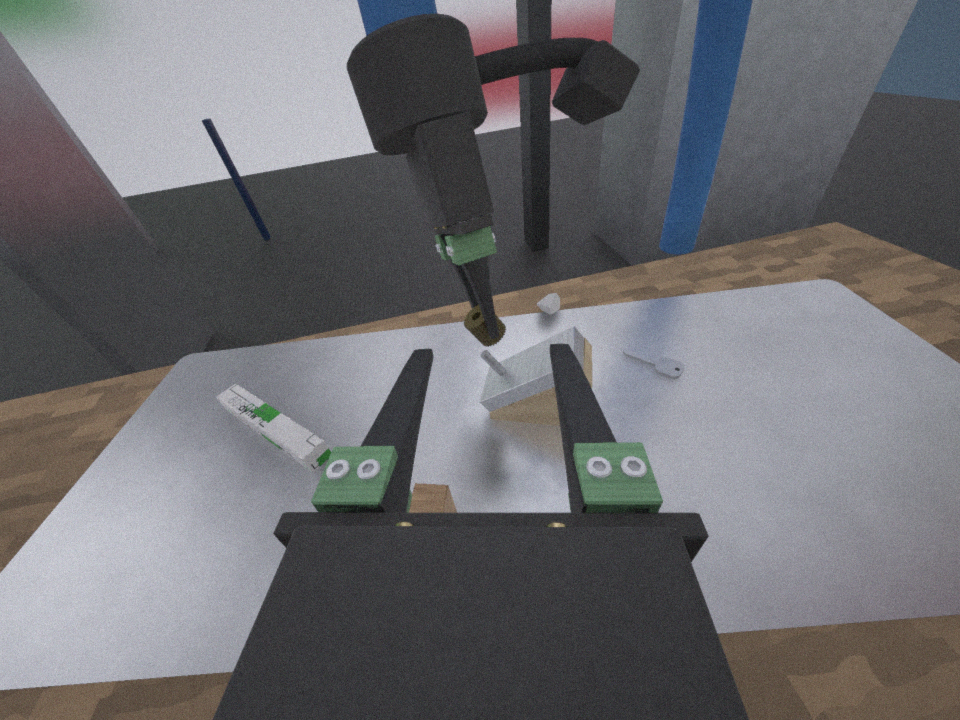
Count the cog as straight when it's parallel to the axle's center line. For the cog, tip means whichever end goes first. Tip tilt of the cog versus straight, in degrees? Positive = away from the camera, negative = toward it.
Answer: +14°
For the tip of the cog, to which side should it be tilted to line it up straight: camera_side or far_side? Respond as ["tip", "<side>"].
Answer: ["tip", "camera_side"]
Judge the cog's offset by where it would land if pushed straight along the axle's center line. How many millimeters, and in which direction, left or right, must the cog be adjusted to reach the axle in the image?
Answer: 14.9 mm, left
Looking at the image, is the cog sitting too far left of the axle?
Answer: No
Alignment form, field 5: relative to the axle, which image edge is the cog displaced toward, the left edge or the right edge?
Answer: Right edge
